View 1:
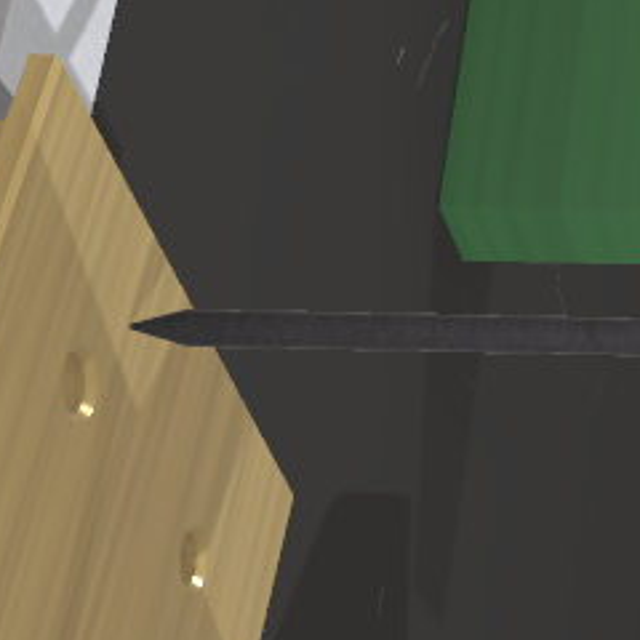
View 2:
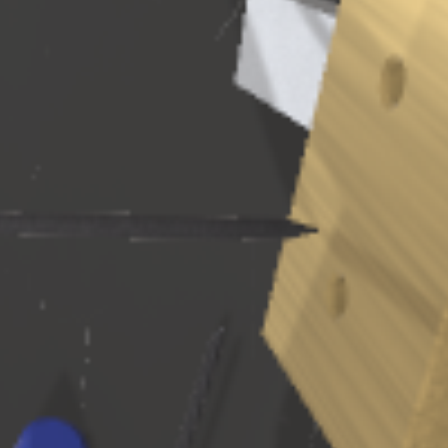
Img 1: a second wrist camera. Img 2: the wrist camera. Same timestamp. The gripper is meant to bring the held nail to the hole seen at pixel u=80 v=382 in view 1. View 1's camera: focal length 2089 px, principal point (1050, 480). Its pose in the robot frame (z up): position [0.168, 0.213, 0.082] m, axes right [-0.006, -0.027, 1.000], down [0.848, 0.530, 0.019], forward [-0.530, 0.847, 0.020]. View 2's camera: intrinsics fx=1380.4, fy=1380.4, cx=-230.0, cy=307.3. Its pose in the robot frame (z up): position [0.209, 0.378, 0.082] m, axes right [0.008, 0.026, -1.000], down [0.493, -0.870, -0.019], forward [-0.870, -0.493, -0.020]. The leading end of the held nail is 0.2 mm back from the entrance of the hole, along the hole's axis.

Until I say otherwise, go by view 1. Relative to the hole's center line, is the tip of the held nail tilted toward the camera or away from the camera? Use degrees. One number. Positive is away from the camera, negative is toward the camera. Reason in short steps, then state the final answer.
If it were straight, the held nail would be seen about 67° from end-on
It's seen about 67° from end-on
Its tail end leans 67 - 67 = 0°
Answer: 0
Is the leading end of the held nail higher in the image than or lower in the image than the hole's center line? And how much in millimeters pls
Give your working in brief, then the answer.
Tip at (130, 326), hole at (80, 382)
Gap along the axis ≈ 0.2 mm
Pushed straight in, it lands at (128, 326)
Its miss has a component of 57.2 px up in the image
Scale that way ≈ 16.37 px/mm
Offset = 57.2 / 16.37 = 3.5 mm
Answer: Higher, 3.5 mm
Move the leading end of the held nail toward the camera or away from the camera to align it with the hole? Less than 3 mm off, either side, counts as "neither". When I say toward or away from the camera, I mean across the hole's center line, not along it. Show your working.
View 1: tip at (130, 326), hole at (80, 382)
View 2: tip at (317, 230), hole at (336, 296)
Let g be the gap along the axis, d the offset away from view 1's camera, and s the offset downward in view 1
s ≈ -3.5 mm
In view 1 it looks 2.9 mm out along the axis: 0.91 g + 0.4 d + 0.01 s = 2.9
In view 2 it looks -6.4 mm across the axis (down is positive): -0.99 d - 0.11 s = -6.4
Solving: g = 0.2 mm, d = 6.9 mm
Answer: Toward
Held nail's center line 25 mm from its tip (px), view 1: (530, 334)
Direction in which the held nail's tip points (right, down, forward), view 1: [-1.00, -0.02, -0.02]
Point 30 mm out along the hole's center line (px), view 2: (16, 290)
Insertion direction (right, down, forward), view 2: [1.00, 0.02, 0.02]
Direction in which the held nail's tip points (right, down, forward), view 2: [1.00, 0.02, 0.02]
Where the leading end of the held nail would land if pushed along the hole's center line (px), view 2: (319, 230)
